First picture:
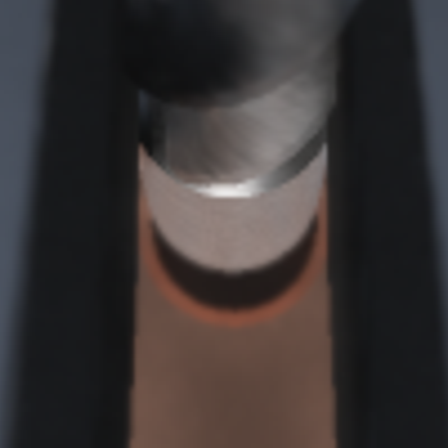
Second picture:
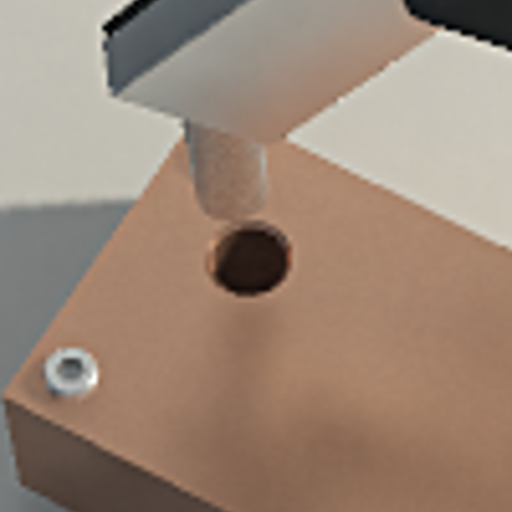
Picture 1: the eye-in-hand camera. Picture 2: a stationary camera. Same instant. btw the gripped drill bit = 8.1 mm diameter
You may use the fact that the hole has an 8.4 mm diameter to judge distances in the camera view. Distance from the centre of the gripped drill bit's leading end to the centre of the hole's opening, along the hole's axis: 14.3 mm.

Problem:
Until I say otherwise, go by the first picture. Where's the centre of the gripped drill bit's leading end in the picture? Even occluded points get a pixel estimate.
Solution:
(232, 178)

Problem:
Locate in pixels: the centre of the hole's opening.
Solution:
(234, 222)

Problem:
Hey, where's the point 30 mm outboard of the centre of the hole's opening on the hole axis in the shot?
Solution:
(229, 163)

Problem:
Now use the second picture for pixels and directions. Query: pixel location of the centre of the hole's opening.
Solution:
(248, 258)

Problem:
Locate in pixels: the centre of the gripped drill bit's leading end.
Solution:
(232, 193)

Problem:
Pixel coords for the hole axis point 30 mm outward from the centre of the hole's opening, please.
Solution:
(231, 118)

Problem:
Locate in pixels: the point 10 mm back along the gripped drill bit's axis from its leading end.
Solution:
(224, 146)

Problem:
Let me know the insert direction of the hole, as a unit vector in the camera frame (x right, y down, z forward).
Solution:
[0.04, 0.59, 0.81]

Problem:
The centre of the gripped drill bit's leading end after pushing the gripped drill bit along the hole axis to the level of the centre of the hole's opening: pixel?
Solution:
(241, 259)

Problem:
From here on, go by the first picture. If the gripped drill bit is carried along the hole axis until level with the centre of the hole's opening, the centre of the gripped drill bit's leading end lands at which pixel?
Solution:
(234, 205)

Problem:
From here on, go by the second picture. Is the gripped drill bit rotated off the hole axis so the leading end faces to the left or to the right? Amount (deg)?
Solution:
1° right

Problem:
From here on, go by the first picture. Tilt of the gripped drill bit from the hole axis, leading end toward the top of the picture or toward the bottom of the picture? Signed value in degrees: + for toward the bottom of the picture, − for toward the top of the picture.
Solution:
+1

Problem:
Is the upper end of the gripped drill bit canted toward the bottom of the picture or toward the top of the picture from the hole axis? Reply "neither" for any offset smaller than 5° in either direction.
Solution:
neither
